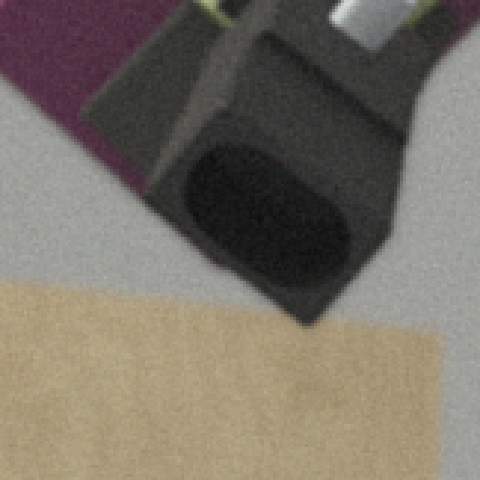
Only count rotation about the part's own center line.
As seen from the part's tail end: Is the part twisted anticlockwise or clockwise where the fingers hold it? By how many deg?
5° clockwise
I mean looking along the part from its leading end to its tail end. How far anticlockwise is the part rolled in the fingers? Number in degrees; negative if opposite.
5
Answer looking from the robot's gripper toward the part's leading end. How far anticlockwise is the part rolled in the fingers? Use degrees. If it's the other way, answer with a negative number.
-5
